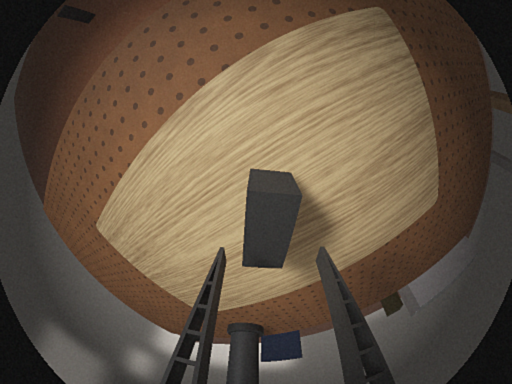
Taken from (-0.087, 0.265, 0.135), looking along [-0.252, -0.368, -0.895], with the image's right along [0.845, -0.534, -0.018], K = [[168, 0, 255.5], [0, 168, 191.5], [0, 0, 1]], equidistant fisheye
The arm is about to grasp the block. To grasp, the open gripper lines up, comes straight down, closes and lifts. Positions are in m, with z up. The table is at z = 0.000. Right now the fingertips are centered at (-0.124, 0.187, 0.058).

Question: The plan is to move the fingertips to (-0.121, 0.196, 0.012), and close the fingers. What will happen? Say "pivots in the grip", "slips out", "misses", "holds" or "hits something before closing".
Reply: holds

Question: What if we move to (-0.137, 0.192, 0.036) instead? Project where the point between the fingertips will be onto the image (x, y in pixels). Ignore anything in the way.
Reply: (253, 236)

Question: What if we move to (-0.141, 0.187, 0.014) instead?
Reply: (253, 226)
